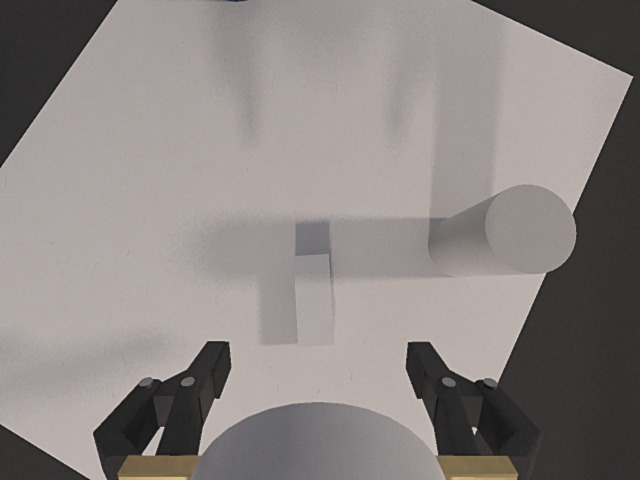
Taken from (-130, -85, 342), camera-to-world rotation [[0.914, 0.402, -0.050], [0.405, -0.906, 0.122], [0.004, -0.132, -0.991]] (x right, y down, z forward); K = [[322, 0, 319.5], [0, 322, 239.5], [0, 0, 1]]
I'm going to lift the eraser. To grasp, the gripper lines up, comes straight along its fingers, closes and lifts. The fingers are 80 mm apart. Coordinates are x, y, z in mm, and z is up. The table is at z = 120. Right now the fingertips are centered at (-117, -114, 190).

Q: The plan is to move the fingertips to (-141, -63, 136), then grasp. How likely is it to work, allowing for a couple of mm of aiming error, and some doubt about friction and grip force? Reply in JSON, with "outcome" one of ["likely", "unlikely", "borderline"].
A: {"outcome": "borderline"}
